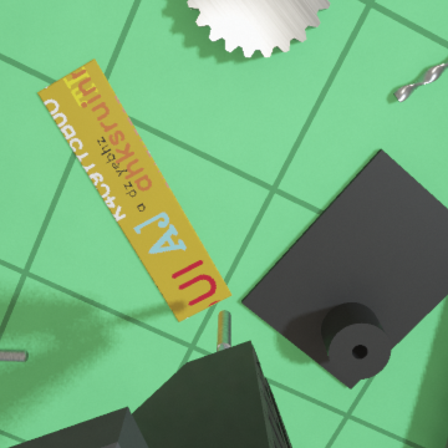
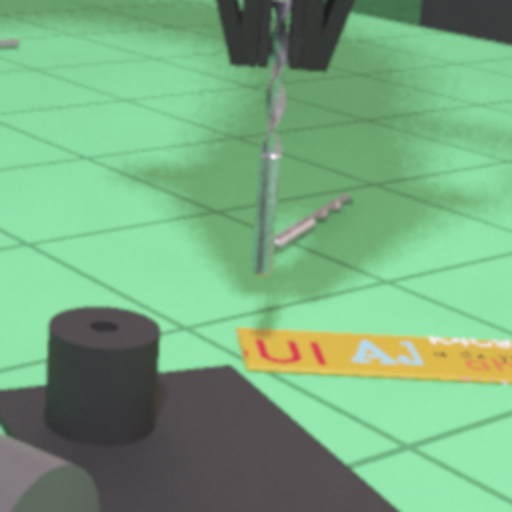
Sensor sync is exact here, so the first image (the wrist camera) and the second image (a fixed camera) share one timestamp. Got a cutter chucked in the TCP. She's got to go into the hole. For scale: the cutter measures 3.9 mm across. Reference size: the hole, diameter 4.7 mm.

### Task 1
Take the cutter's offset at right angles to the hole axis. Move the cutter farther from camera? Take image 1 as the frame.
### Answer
Yes
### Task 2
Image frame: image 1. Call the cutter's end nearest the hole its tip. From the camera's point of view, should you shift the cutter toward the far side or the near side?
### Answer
The far side
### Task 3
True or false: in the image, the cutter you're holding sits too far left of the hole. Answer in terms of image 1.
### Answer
True
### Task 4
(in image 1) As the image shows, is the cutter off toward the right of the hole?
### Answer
No
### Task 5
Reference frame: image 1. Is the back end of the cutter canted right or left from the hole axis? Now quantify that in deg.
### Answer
0°
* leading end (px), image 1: (224, 315)
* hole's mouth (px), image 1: (359, 351)
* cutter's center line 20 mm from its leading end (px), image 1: (224, 345)
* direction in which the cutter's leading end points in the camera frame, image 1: [0.01, -0.31, 0.95]
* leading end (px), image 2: (261, 273)
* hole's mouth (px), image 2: (104, 326)
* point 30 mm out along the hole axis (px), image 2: (114, 149)
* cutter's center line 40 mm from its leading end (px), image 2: (277, 60)
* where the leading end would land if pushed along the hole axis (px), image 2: (261, 274)
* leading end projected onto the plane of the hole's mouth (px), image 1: (224, 315)
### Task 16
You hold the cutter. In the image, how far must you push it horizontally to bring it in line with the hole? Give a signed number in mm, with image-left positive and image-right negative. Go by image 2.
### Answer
+26.3 mm
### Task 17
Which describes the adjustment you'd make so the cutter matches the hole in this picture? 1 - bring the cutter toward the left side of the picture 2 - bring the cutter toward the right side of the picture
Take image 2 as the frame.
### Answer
1
